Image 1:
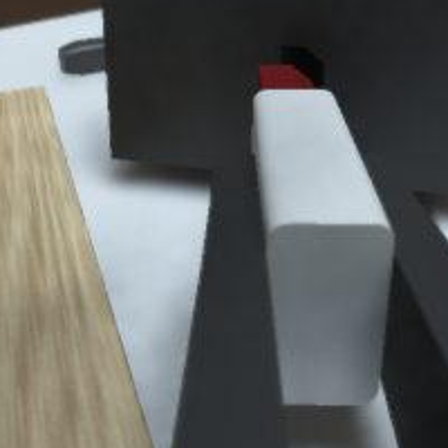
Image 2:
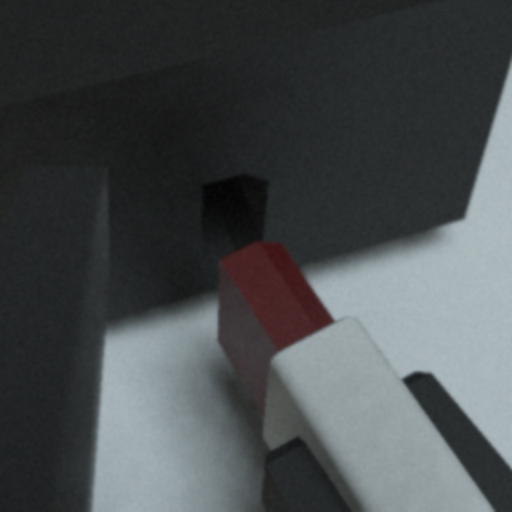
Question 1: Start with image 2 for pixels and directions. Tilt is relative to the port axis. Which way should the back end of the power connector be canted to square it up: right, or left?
It should be canted left.
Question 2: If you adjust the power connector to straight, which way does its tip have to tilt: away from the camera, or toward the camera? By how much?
Away from the camera, 3 degrees
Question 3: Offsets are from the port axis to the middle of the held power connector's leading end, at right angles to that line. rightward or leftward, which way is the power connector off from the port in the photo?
leftward
